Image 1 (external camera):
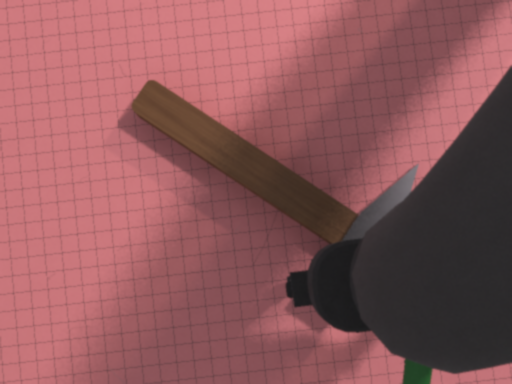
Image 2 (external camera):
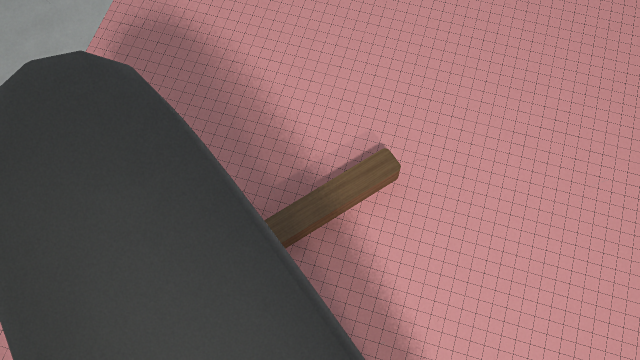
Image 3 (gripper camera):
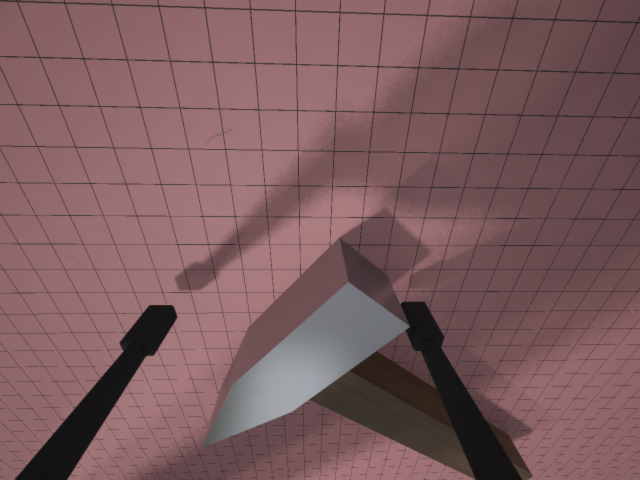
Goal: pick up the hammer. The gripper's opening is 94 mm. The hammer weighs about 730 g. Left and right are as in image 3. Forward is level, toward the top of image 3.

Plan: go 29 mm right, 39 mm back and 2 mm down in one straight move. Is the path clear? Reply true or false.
false
